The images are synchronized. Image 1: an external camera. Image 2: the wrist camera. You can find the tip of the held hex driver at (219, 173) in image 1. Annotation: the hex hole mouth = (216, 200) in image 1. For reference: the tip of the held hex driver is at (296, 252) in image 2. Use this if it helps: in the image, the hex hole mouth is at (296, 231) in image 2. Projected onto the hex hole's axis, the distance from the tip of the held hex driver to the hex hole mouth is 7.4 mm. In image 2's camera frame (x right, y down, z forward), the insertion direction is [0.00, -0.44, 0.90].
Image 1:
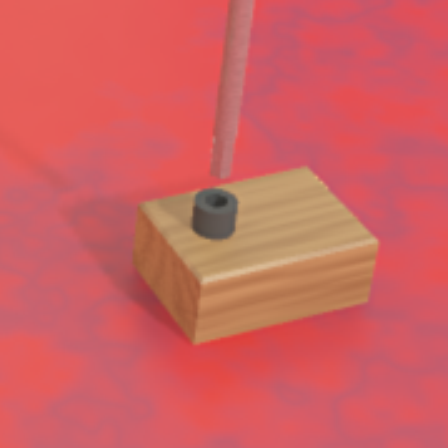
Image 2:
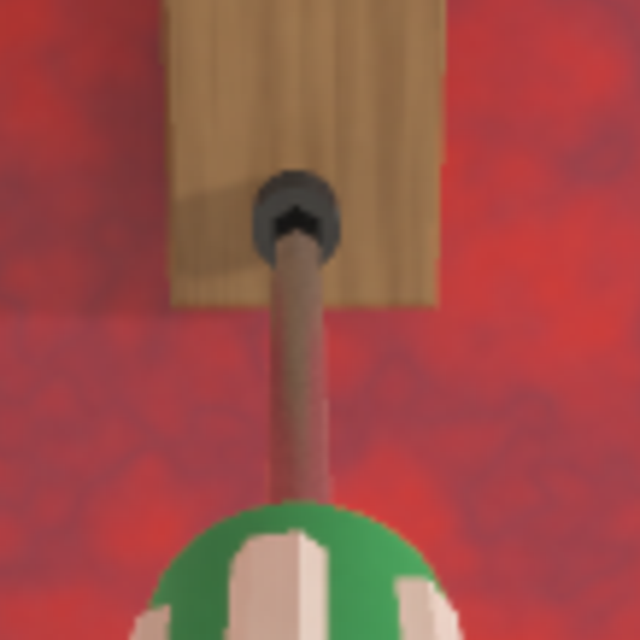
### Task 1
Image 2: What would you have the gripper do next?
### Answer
It's lined up and straight, so slide it straight in.
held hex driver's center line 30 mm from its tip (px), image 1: (234, 54)
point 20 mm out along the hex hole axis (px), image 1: (226, 124)
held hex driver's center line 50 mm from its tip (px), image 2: (297, 436)
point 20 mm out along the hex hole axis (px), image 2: (297, 291)
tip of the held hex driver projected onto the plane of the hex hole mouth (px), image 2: (296, 231)
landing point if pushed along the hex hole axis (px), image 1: (216, 200)
